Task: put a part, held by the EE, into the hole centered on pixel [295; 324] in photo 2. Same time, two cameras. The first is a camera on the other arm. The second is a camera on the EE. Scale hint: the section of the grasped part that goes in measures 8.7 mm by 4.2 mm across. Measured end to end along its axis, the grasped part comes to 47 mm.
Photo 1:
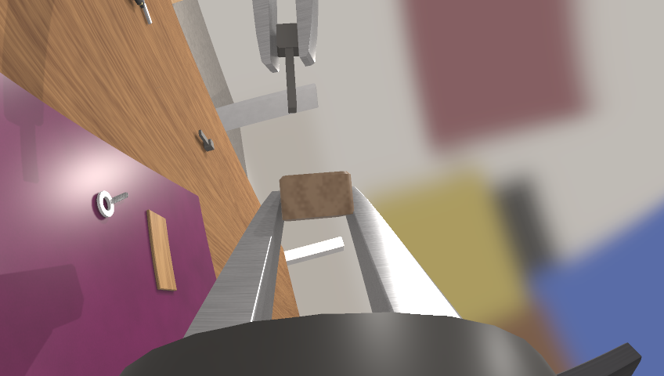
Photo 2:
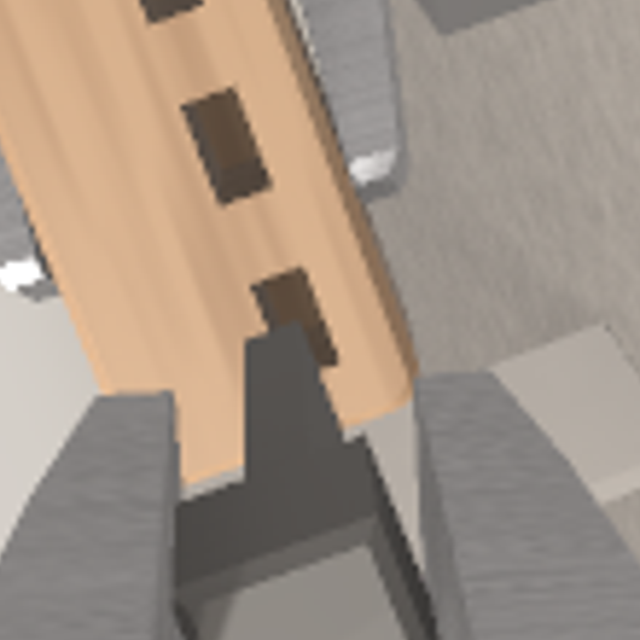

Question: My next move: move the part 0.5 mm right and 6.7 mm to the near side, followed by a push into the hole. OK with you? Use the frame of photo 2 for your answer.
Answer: No. That move goes the wrong way. Move the part 0.5 mm right and 6.7 mm to the far side. Then guide it straight in.

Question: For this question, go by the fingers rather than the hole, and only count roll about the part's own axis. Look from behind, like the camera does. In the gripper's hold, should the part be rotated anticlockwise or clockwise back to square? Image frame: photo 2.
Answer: It should be rotated clockwise by 17 degrees.
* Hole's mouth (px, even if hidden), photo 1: [300, 186]
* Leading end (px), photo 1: [292, 110]
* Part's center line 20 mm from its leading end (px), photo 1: [290, 73]
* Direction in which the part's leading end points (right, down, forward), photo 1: [0.09, 0.99, -0.10]
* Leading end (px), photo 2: [293, 383]
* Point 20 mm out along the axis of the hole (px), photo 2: [301, 397]
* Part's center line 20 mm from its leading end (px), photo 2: [299, 480]
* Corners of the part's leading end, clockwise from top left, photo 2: [243, 338], [298, 318], [341, 426], [287, 446]
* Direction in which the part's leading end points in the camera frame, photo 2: [-0.07, -0.27, 0.96]
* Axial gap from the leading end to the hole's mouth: 36.6 mm
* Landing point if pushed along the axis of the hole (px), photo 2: [284, 249]
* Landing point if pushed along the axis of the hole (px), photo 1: [298, 185]

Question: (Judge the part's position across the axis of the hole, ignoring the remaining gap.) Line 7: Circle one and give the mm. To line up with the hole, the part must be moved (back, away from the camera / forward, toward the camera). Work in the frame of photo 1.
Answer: Back, away from the camera, 6.6 mm
